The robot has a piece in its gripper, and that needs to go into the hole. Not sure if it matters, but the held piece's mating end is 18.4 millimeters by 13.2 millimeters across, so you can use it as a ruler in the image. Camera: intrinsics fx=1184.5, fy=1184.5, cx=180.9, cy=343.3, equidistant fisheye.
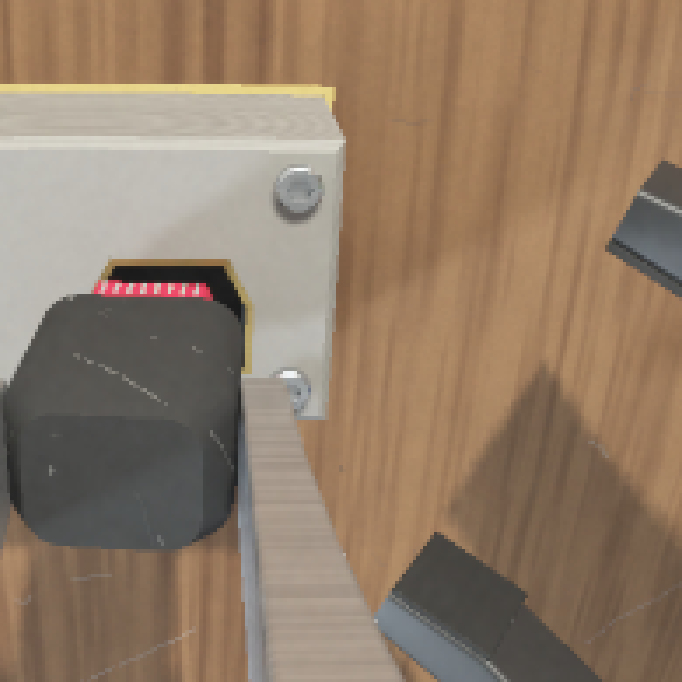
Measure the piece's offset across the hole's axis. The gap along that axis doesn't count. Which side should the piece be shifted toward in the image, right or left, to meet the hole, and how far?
Right, 2 mm
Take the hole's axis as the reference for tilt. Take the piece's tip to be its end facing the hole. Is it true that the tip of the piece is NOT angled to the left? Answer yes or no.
yes
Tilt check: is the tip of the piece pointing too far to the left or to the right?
right
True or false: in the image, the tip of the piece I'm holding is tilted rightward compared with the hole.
True
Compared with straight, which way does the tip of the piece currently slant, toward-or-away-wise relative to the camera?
Away from the camera
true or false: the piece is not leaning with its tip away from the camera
false
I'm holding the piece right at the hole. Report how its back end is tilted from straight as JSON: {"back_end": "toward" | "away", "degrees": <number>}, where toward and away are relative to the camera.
{"back_end": "toward", "degrees": 3}
